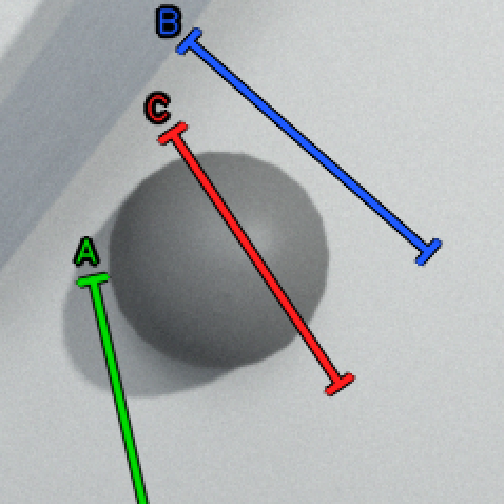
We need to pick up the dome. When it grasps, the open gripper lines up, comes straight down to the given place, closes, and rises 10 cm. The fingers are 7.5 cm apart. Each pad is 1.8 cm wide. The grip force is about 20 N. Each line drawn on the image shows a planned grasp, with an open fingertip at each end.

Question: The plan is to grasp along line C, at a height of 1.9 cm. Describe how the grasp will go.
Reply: It slips out of the fingers as they lift.
